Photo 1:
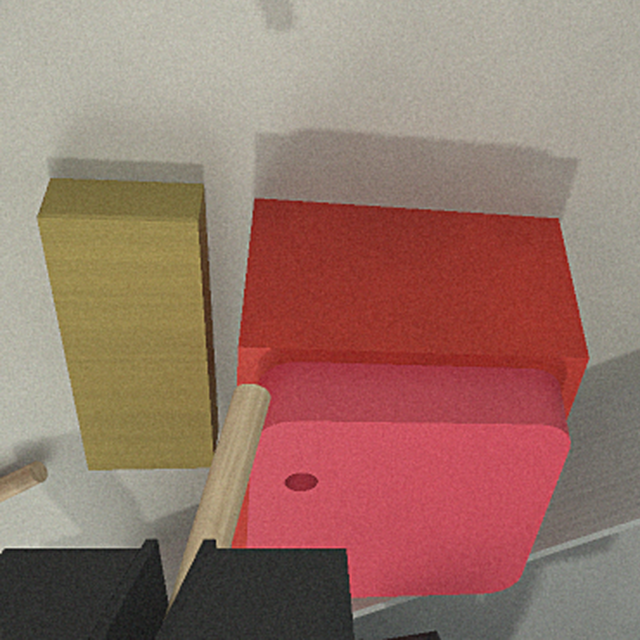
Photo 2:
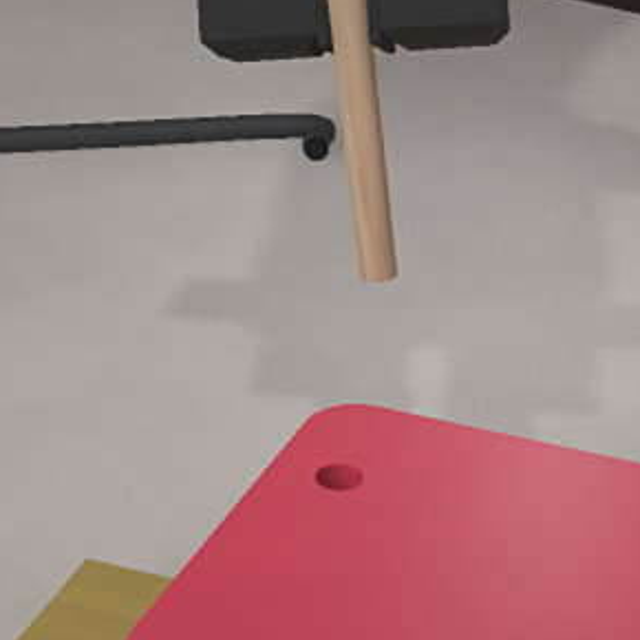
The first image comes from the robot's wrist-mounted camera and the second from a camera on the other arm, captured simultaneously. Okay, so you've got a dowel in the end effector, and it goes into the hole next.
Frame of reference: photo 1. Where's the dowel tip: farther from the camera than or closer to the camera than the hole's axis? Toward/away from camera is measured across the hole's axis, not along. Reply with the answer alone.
Closer
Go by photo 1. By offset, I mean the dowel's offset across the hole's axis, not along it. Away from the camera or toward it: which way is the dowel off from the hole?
toward
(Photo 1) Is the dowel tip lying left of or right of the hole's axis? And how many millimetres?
Left, 7.5 mm
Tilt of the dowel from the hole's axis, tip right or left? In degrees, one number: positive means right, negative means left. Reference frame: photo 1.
9
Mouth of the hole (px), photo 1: (301, 482)
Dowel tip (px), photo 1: (252, 395)
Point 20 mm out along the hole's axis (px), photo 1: (295, 603)
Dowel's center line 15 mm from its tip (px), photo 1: (223, 495)
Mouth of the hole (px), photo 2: (339, 477)
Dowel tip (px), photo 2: (378, 275)
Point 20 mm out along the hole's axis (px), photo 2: (344, 306)
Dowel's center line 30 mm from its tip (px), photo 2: (352, 36)
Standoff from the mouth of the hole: 8.3 mm
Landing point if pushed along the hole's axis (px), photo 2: (376, 335)
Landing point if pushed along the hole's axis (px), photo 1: (256, 346)
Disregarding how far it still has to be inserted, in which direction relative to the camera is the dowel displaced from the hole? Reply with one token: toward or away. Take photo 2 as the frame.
away
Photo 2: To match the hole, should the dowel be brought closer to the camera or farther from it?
Closer
